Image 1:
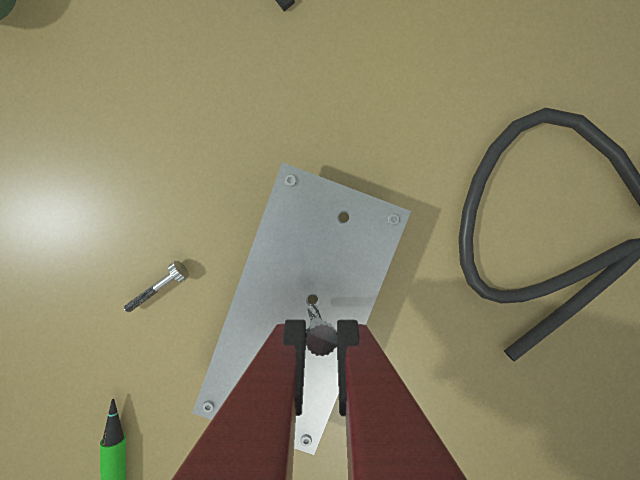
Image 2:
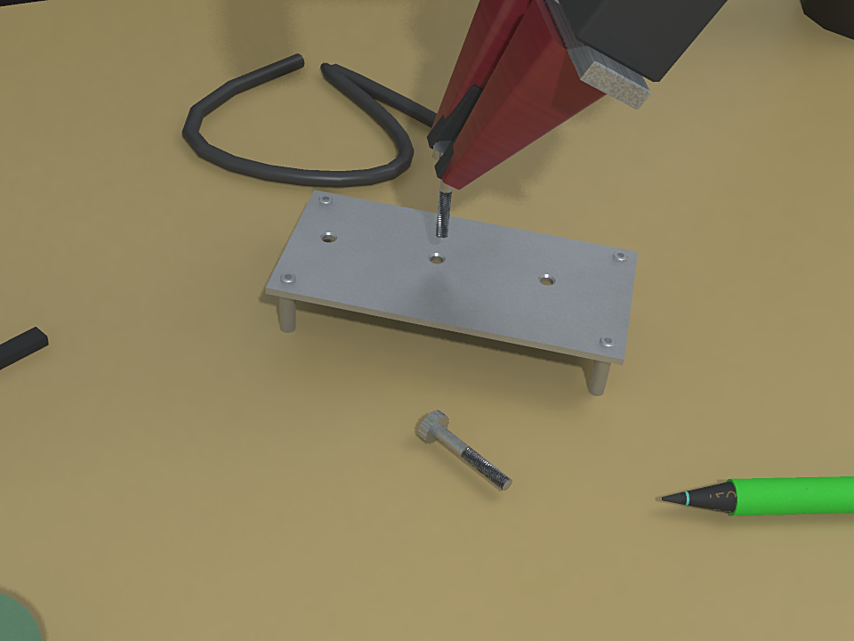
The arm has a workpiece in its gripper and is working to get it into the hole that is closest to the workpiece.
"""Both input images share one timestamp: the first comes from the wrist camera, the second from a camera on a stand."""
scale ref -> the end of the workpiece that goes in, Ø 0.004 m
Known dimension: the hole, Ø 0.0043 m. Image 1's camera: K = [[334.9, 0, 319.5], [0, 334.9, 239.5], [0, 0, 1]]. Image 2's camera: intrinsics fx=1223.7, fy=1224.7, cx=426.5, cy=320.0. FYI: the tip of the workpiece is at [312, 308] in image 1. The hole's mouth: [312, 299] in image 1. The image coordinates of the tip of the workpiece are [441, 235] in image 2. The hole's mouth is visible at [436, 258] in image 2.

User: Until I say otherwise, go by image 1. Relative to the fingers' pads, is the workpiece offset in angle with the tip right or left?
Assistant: Left

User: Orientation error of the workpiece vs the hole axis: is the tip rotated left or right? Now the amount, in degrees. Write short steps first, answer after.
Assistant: Tip at [312, 308]
30 mm back along its center line: [321, 339]
If it were straight, that would be at [311, 339]
The difference has a component of 10.4 px right
At about 3.47 px/mm, that's 10.4 / 3.47 = 3.0 mm
Its tail end leans asin(3.0 / 30) = 6° that way, so its tip points left
=> Left, 6°
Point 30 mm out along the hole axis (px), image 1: [311, 326]
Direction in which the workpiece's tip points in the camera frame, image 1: [-0.11, -0.09, 0.99]
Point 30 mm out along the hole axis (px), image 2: [445, 180]
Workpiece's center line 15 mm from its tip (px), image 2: [445, 193]
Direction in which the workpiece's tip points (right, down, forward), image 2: [-0.07, 0.81, 0.58]
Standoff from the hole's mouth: 9.0 mm
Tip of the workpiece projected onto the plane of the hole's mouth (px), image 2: [439, 258]
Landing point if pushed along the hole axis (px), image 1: [312, 301]

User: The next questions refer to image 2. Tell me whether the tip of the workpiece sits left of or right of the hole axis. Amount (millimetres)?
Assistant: Right, 0.7 mm

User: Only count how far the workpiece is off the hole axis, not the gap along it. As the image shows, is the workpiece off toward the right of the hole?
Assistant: Yes
